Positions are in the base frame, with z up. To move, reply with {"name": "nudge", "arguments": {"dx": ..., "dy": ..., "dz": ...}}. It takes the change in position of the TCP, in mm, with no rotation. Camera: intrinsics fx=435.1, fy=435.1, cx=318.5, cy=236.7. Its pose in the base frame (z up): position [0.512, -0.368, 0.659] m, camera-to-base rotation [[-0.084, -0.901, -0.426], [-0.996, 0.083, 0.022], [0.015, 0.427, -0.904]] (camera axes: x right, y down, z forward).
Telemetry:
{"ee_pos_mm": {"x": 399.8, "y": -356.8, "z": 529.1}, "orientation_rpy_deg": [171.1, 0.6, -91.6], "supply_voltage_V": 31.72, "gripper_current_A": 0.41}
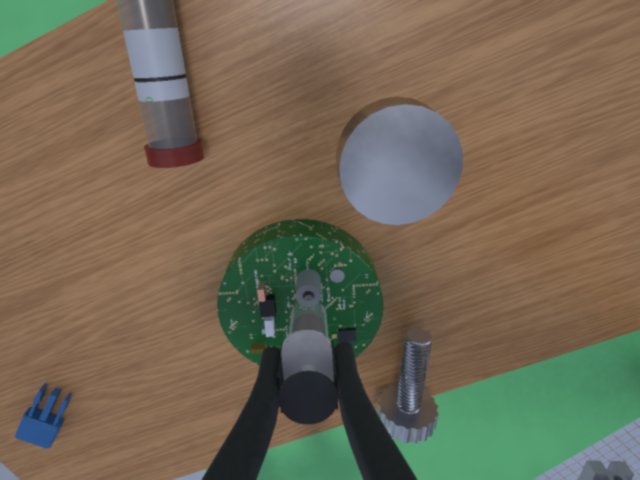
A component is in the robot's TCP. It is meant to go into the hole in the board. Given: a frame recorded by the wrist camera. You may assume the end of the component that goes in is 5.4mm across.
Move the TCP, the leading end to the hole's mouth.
{"name": "nudge", "arguments": {"dx": 0.1, "dy": 0.2, "dz": -2.7}}

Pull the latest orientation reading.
[171.1, 0.6, -91.6]
